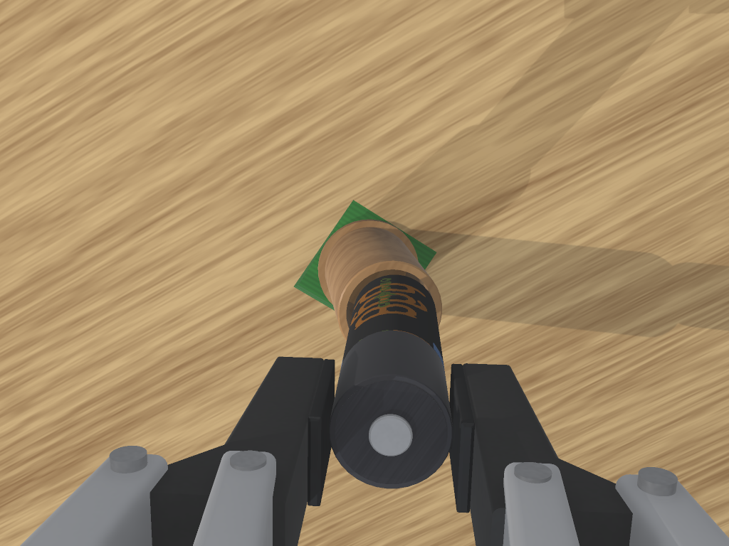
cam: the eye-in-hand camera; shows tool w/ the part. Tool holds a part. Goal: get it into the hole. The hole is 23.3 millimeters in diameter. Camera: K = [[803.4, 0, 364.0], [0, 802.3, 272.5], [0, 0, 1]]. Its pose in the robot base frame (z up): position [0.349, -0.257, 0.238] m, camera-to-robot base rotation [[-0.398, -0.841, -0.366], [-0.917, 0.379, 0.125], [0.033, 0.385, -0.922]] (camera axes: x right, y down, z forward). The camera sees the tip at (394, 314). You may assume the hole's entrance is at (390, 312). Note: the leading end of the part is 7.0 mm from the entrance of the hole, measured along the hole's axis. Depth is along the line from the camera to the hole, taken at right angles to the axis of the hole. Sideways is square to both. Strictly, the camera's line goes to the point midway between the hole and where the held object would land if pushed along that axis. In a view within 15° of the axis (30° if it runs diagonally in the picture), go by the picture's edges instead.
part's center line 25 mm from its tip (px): (393, 346)
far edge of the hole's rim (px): (409, 349)
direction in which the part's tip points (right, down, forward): [0.05, -0.24, 0.97]
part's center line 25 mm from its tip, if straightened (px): (412, 348)
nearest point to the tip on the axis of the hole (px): (394, 320)
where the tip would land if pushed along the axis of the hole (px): (390, 306)
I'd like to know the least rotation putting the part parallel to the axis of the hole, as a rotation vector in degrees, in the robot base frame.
[8, -5, -1]
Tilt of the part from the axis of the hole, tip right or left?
right
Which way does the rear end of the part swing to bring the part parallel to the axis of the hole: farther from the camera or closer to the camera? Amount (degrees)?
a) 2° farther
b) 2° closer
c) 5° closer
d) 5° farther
d
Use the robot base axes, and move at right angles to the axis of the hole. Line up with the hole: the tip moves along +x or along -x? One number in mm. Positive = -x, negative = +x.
1.6
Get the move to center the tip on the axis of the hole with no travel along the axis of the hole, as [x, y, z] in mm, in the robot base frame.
[-1.6, 0.6, 0.2]
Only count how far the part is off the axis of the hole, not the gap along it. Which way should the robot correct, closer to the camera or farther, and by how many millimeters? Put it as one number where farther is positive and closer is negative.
+1.5 mm
